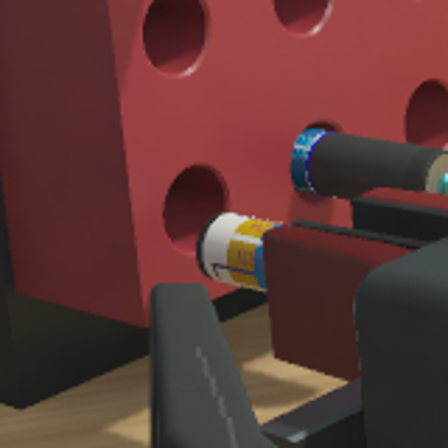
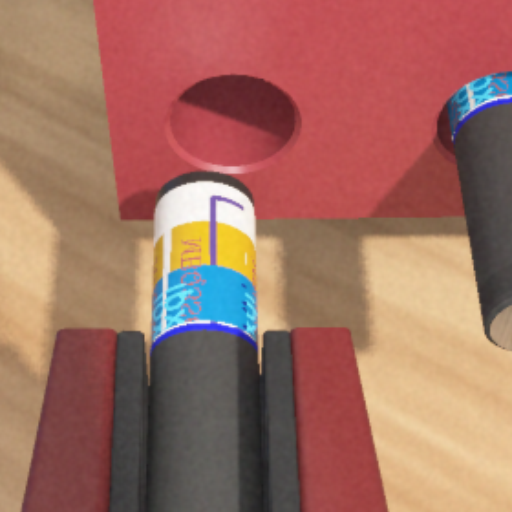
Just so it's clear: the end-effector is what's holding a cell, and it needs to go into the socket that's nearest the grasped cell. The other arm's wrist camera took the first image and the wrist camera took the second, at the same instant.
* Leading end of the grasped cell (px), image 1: (218, 245)
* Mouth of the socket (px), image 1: (197, 209)
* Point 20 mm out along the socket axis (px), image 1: (290, 229)
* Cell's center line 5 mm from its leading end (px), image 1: (241, 250)
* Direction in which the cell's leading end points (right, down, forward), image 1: [-0.66, -0.07, 0.75]
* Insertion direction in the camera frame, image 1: [-0.66, -0.07, 0.75]
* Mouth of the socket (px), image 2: (232, 126)
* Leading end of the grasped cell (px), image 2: (204, 202)
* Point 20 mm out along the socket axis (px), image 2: (235, 275)
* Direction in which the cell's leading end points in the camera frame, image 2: [0.00, -0.84, 0.54]
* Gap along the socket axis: 7.3 mm
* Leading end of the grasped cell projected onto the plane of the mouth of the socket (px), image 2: (204, 151)
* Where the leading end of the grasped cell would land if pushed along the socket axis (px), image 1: (185, 238)

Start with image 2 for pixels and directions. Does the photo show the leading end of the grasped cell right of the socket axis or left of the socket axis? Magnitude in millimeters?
3.1 mm left

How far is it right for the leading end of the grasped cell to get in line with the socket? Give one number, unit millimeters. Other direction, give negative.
3.1

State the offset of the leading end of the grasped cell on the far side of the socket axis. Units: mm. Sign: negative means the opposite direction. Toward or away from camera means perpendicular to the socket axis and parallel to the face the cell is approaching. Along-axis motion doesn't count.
3.7

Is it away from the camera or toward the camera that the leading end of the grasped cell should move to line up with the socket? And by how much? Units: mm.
3.7 mm toward

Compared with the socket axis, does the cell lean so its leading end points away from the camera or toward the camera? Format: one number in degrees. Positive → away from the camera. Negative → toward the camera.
0

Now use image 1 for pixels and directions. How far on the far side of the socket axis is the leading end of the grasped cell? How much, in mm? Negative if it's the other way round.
-1.2

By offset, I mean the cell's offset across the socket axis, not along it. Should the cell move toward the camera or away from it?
away
